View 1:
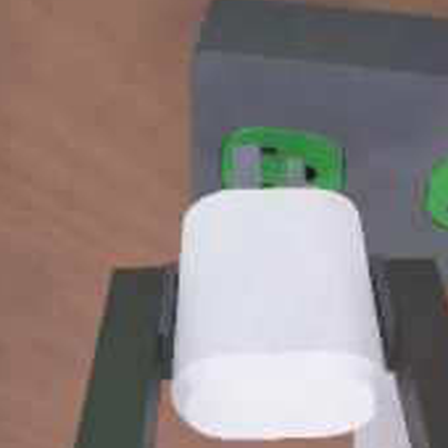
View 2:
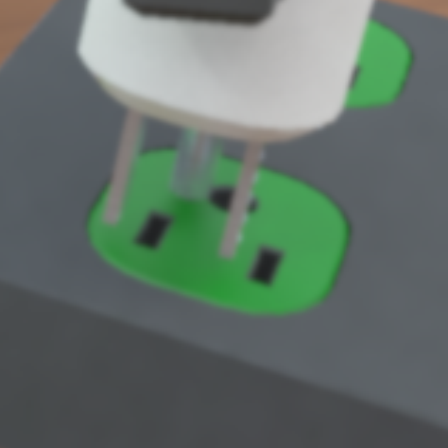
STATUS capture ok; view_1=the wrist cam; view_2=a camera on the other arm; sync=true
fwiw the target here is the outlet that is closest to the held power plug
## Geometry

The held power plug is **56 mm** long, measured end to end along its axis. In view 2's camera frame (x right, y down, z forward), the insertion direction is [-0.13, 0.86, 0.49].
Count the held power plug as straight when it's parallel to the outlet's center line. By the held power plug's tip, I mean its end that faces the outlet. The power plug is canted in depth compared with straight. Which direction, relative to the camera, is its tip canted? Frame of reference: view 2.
Toward the camera
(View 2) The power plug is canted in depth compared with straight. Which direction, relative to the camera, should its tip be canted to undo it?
Away from the camera
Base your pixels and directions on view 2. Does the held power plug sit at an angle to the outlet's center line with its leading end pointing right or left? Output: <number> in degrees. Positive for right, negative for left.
-1.4
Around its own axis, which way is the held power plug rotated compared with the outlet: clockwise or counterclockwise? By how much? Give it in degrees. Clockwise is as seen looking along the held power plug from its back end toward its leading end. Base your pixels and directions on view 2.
3.6° counterclockwise
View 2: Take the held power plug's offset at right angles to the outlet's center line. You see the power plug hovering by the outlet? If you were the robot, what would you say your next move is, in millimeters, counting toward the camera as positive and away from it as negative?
-3 mm
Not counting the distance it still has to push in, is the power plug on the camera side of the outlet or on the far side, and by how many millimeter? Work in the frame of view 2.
On the camera side, 3 mm.
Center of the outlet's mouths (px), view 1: (281, 171)
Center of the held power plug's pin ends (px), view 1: (268, 163)
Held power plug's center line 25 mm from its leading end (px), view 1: (272, 255)
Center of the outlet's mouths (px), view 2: (220, 224)
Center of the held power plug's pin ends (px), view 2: (179, 213)
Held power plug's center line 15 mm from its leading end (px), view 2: (210, 89)
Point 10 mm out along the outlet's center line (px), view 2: (238, 148)
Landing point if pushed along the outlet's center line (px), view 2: (176, 226)
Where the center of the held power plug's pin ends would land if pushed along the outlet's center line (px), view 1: (269, 157)
